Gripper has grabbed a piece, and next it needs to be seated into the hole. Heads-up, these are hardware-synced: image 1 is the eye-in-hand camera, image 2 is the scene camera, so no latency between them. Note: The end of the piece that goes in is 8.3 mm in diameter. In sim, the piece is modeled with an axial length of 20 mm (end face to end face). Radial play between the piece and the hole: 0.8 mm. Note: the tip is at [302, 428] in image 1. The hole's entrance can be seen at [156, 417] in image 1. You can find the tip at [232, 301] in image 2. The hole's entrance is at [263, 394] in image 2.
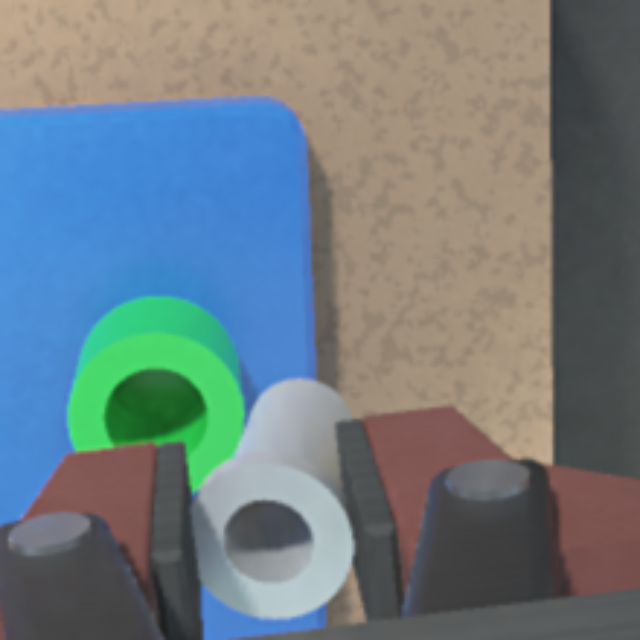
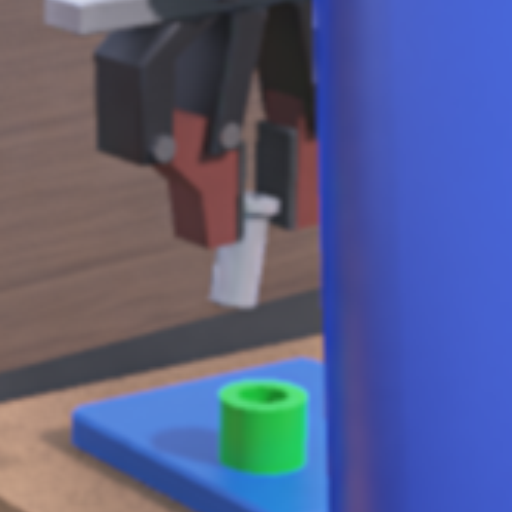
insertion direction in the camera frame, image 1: [-0.03, -0.20, 0.98]
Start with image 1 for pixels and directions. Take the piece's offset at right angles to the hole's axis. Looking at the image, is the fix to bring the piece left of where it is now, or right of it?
The fix is to bring it left.
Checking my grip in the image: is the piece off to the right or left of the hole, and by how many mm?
Right, 12.5 mm
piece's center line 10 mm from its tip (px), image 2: [240, 248]
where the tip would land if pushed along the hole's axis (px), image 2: [230, 416]
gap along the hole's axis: 22.7 mm
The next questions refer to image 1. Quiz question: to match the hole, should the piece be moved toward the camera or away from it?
Away from it
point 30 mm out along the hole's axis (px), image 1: [146, 554]
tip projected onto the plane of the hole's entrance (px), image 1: [285, 343]
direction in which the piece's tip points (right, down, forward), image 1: [0.16, -0.24, 0.96]
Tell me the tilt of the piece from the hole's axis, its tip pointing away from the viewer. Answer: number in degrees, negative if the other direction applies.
-1.6
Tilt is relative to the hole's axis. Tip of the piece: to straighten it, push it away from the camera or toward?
Away
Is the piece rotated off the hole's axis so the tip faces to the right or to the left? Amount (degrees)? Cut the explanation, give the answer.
10.6° right
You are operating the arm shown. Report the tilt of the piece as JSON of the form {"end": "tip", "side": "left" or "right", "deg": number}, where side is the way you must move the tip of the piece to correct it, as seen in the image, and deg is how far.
{"end": "tip", "side": "left", "deg": 10.6}
